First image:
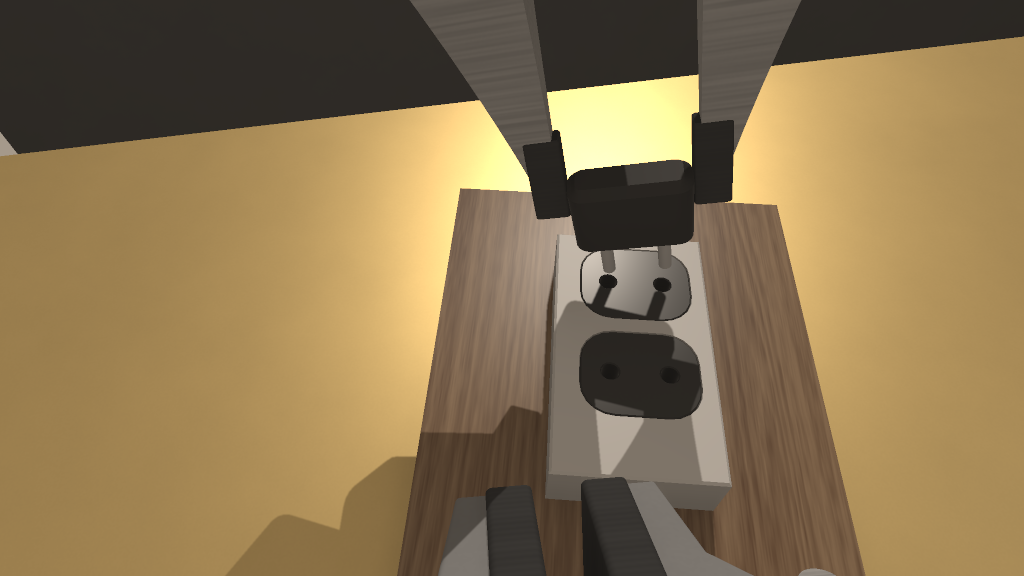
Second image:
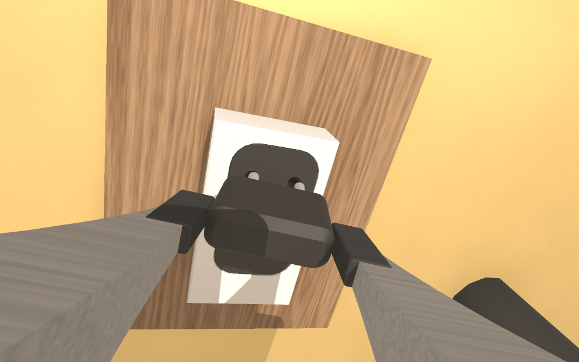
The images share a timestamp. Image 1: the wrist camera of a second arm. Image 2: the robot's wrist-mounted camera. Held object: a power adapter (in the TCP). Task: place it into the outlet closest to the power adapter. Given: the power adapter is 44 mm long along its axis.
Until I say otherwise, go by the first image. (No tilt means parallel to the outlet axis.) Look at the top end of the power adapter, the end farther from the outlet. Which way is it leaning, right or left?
Left
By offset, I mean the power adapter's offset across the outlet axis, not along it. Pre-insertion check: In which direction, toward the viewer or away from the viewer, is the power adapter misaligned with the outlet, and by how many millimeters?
Away from the viewer, 2.3 mm
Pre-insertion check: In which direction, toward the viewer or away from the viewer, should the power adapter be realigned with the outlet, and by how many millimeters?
Toward the viewer, 2.3 mm
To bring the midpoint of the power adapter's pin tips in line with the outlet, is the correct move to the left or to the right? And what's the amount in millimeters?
right, 0.7 mm
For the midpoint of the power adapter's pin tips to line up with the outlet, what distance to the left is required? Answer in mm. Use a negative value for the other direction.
-0.7
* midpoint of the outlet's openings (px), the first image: (635, 283)
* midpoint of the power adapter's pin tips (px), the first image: (637, 267)
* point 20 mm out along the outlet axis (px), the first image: (644, 246)
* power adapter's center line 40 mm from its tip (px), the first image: (629, 184)
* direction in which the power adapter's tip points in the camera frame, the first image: [0.22, 0.59, 0.78]
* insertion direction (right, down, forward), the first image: [0.00, 0.60, 0.80]
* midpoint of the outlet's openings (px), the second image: (273, 180)
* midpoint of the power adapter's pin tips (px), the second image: (276, 181)
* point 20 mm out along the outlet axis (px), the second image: (281, 203)
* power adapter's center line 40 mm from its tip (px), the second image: (269, 236)
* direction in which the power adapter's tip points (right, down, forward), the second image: [0.00, -0.38, 0.92]
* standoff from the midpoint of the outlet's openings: 6.0 mm
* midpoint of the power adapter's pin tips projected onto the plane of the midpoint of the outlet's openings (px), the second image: (274, 175)
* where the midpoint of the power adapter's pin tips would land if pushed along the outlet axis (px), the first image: (634, 277)
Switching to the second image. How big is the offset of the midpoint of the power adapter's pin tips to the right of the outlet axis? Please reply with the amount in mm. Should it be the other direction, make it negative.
1.1
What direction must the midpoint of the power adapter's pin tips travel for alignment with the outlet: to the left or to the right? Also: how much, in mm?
left, 1.1 mm
